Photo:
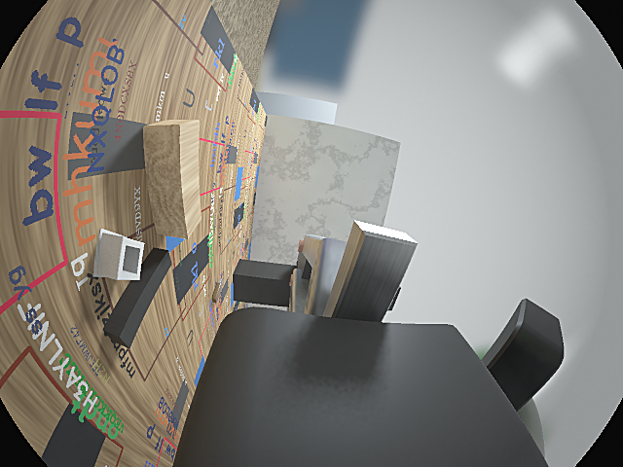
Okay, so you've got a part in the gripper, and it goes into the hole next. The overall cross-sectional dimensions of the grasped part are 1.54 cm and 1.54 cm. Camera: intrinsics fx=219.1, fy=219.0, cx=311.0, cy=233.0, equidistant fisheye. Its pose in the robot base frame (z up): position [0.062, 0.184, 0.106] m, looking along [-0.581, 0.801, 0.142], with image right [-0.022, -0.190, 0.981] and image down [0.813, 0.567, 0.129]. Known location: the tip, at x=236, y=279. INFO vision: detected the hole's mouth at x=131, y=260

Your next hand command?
Twist the part 30.9° clockwise, as seen from its rear end. Shift the part 1 mm down in the image and 3 mm away from the camera. Then guide it straight in.
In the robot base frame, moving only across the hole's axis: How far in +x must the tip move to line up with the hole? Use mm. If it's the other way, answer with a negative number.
0
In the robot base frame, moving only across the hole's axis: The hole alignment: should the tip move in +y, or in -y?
+y
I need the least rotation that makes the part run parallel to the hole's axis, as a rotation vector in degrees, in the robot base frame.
[-1, 0, 0]
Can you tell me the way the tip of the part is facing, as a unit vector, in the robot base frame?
[0.00, 0.01, -1.00]
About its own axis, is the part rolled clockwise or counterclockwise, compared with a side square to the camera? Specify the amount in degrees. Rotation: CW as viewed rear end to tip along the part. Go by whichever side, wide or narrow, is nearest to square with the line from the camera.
counterclockwise, 33.4°
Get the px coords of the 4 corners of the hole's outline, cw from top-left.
x=125, y=245, x=140, y=248, x=137, y=274, x=122, y=273
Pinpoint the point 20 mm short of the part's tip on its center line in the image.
x=275, y=284
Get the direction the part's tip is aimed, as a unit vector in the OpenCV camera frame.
[-0.98, -0.12, -0.13]
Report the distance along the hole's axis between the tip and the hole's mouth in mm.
67 mm
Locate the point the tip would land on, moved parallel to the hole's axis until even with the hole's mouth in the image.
x=128, y=258
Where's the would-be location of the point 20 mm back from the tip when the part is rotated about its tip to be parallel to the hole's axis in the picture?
x=275, y=284
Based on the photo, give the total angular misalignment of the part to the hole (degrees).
0.8°
